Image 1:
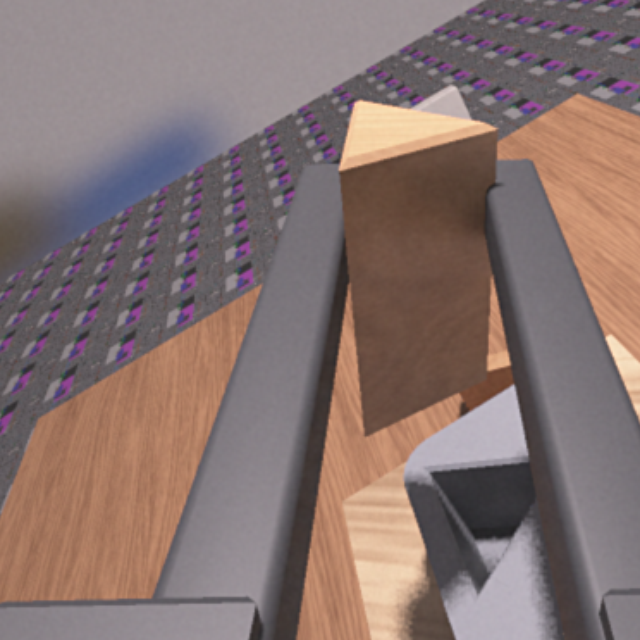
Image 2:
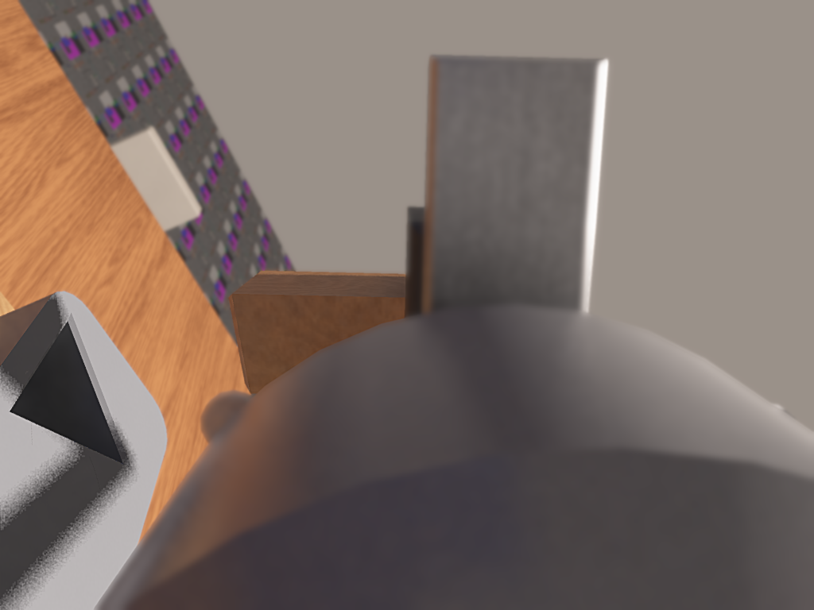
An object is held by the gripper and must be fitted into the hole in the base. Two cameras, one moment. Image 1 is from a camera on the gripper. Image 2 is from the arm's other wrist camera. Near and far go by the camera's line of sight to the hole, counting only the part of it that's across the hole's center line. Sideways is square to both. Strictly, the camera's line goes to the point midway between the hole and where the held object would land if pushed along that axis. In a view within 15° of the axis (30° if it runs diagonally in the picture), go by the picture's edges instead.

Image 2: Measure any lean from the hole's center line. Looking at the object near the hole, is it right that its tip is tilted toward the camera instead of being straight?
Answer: Yes
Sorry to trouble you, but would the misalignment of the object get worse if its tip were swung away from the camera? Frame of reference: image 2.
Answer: No
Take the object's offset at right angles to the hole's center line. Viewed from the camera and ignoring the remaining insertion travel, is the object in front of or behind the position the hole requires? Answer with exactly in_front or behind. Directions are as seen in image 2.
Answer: behind
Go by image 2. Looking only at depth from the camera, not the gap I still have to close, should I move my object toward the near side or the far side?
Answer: Toward the near side.
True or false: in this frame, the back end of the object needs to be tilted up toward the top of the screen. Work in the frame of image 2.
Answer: True
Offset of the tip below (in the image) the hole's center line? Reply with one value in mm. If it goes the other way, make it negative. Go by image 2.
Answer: -1
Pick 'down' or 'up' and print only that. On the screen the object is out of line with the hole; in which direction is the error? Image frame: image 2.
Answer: up
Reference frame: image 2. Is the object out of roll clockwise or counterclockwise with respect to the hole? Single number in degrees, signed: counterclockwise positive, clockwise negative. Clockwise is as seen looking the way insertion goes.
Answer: -17
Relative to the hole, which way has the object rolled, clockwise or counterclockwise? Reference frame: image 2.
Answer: Clockwise
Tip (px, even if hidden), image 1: [408, 385]
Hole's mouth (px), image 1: [485, 501]
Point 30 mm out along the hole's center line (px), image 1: [433, 424]
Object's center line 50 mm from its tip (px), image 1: [399, 177]
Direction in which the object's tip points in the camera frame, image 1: [0.03, 0.87, 0.49]
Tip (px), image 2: [243, 319]
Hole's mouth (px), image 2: [74, 396]
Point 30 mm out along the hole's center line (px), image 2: [197, 344]
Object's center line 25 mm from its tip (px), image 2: [358, 321]
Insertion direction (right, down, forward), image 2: [-0.92, 0.38, 0.09]
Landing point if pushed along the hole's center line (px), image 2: [78, 388]
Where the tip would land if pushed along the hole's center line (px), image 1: [480, 492]
